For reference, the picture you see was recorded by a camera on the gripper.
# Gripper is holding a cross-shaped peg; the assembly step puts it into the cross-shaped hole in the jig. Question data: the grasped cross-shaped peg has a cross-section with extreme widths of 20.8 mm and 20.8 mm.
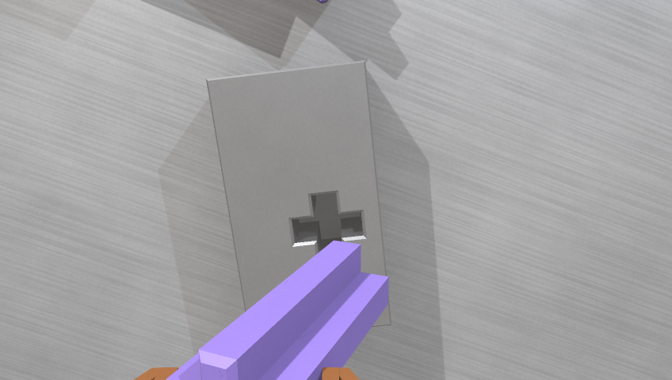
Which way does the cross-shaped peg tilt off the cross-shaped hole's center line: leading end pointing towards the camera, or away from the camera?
Towards
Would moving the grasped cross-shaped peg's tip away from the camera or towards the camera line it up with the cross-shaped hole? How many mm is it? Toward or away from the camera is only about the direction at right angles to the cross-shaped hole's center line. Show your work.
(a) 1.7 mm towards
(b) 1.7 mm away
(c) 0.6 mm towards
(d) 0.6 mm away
Leading end at (349, 281), cross-shaped hole at (327, 228)
Gap along the axis ≈ 37.4 mm
Pushed straight in, it lands at (346, 233)
Its miss has a component of 5.1 px away from the camera
Scale that way ≈ 3.08 px/mm
Offset = 5.1 / 3.08 = 1.7 mm
Final answer: a
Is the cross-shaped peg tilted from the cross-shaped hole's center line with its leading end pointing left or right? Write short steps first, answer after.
Leading end at (349, 281)
30 mm back along its center line: (290, 342)
If it were straight, that would be at (352, 344)
The difference has a component of 62.8 px left
At about 5.29 px/mm, that's 62.8 / 5.29 = 11.9 mm
Its back end leans asin(11.9 / 30) = 23° that way, so its leading end points right
Final answer: Right
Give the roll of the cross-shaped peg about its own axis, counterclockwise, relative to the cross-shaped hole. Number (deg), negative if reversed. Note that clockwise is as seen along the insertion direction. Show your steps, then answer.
Across its leading end, its midline runs from (314, 275) to (385, 287)
Matched to the cross-shaped hole, that would run from (315, 279) to (385, 283)
So it's rolled about 7° clockwise
Final answer: -7
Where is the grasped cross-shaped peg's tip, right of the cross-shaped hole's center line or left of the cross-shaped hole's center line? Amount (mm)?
Right, 5.7 mm
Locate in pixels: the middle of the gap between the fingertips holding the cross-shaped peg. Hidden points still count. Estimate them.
(251, 379)
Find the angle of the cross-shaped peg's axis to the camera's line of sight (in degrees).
33 degrees
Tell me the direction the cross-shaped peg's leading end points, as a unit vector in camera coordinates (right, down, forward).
[0.40, -0.24, 0.89]
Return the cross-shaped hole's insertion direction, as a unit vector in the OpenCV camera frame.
[0.00, -0.23, 0.97]
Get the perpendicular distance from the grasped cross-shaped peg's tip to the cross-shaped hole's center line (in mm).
6.0 mm
